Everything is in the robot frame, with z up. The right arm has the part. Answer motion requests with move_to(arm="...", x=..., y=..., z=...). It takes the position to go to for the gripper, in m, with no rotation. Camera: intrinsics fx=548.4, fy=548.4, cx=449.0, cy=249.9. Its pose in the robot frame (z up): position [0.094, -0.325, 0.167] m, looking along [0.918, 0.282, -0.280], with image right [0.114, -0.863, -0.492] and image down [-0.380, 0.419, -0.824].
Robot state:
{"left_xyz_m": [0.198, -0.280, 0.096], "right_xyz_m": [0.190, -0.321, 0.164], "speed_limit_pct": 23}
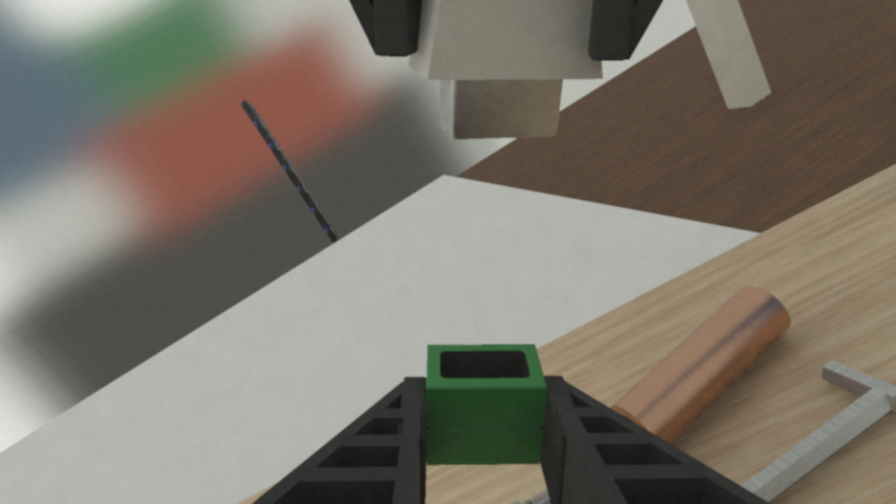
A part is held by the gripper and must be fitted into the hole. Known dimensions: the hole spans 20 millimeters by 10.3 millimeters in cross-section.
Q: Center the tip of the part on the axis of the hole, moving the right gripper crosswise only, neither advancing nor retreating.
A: move_to(arm="right", x=0.198, y=-0.320, z=0.165)
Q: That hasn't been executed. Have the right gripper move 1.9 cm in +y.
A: move_to(arm="right", x=0.190, y=-0.302, z=0.164)
